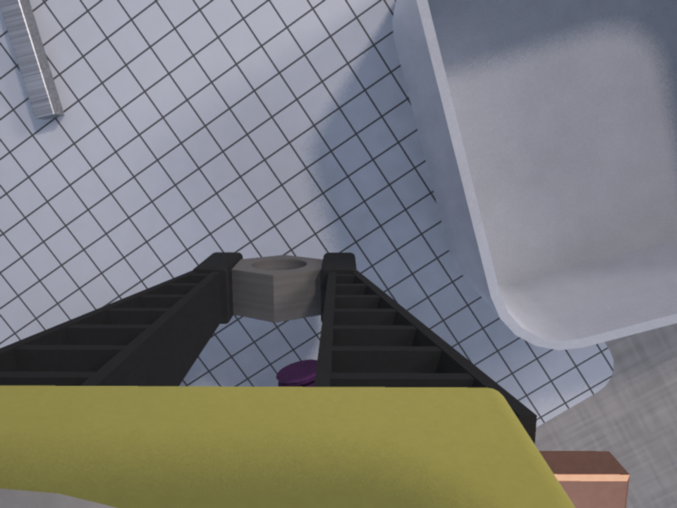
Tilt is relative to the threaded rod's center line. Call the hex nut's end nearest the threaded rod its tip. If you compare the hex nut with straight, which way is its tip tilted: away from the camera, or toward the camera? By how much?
Away from the camera, 2 degrees

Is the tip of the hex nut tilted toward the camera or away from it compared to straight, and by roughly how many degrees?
Away from the camera, 2°

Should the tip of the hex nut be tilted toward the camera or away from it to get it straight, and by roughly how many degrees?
Toward the camera, 2°

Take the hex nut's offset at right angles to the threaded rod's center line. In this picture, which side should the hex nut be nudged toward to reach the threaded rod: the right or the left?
It should be nudged toward the right.

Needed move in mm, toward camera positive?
-5.3 mm

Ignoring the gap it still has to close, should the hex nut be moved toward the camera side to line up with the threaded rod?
No

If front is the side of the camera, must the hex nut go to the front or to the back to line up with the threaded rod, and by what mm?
To the back, 5.3 mm.

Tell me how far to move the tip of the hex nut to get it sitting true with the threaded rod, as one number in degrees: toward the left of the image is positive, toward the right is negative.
-13°

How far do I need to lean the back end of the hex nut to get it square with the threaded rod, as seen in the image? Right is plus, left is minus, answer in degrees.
-13°

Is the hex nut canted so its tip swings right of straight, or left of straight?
Left
